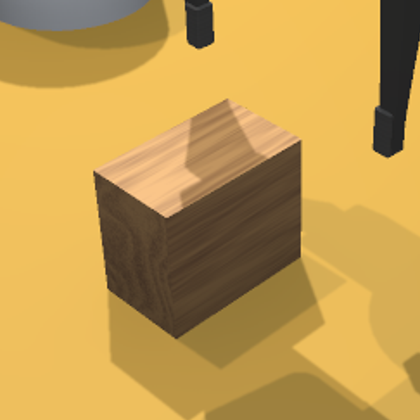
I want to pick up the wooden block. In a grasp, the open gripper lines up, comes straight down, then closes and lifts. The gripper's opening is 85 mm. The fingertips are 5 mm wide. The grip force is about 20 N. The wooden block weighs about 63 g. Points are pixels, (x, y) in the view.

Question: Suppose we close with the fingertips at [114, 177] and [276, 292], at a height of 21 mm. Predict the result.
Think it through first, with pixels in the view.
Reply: Way in: clear.
The fingers overlap it by 29 mm from their tips.
Width at the pads: 35 mm
Once gripped, the pads press on it head-on.
Weight: about 63 g
Center of mass: [202, 215], 5 mm horizontally from the middle of where it's gripped
The pads can hold that.
Answer: It's held firmly, and lifts cleanly.
